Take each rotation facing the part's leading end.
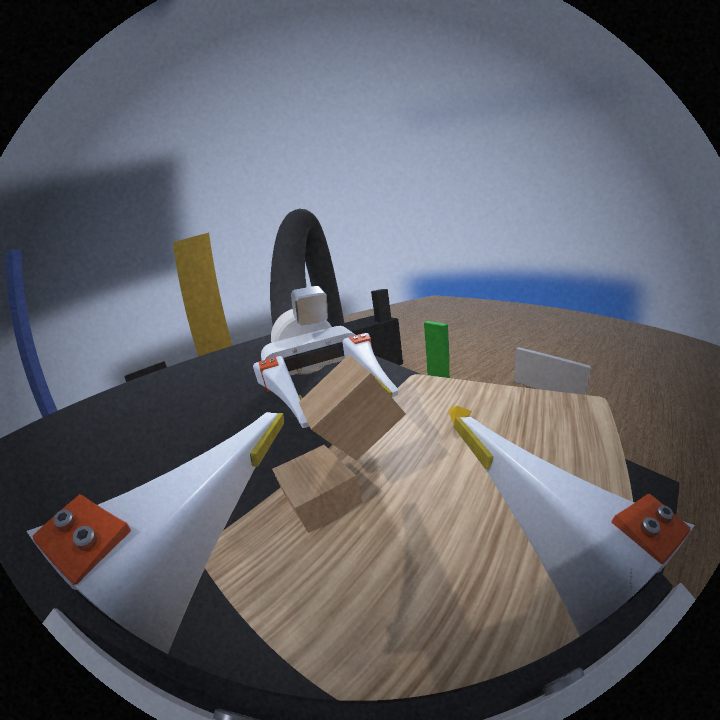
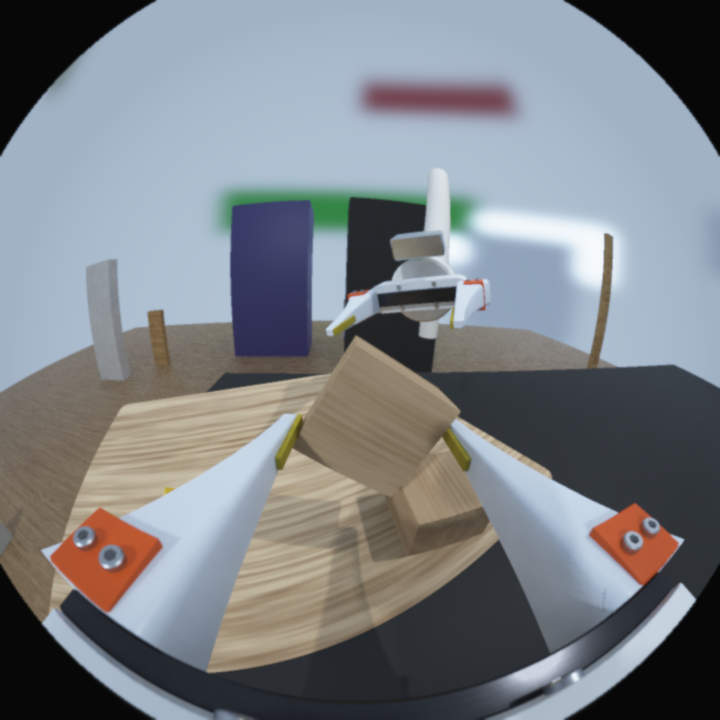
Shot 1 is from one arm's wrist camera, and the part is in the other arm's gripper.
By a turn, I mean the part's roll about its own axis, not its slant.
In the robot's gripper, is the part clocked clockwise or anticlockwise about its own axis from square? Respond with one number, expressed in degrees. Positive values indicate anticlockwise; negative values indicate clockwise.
31
